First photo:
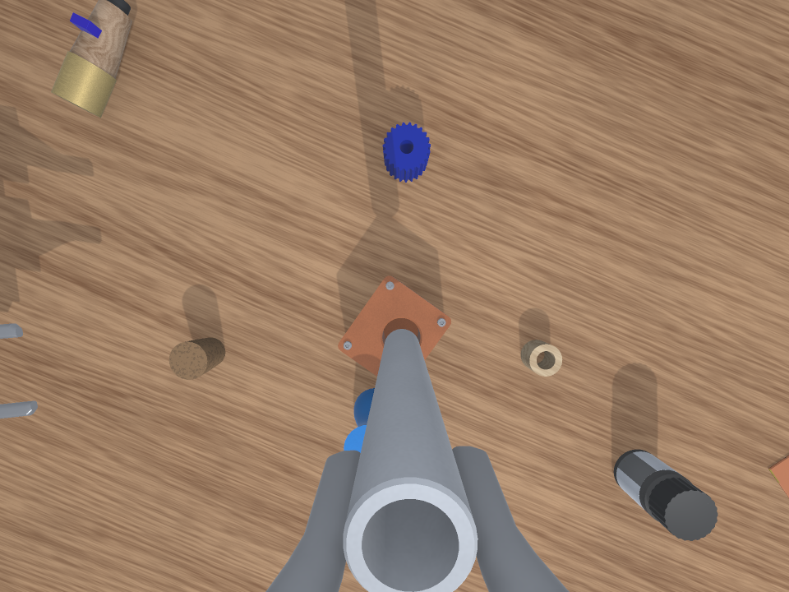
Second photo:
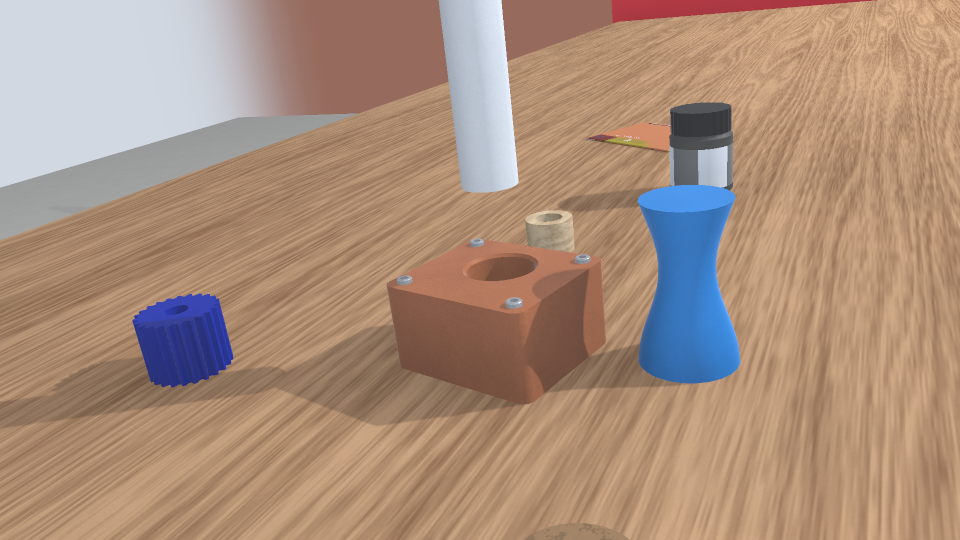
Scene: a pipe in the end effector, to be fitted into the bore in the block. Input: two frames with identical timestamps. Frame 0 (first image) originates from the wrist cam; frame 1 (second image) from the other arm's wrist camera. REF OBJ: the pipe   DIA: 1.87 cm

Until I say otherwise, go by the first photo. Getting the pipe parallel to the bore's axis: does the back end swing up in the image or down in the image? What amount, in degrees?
0°
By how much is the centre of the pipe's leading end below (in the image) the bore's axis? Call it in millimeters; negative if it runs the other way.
0
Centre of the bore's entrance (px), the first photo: (401, 337)
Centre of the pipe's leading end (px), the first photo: (401, 346)
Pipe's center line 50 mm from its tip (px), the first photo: (403, 374)
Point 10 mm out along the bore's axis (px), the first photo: (401, 340)
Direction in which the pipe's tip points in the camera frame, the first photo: [0.01, -0.06, 1.00]
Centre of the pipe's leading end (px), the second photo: (490, 184)
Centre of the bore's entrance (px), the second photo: (500, 266)
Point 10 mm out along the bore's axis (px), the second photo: (497, 238)
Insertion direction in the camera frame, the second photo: [0.11, 0.93, 0.36]
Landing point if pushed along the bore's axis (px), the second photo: (499, 266)
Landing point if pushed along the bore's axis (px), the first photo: (401, 336)
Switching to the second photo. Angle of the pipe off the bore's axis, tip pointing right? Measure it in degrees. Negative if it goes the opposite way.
0
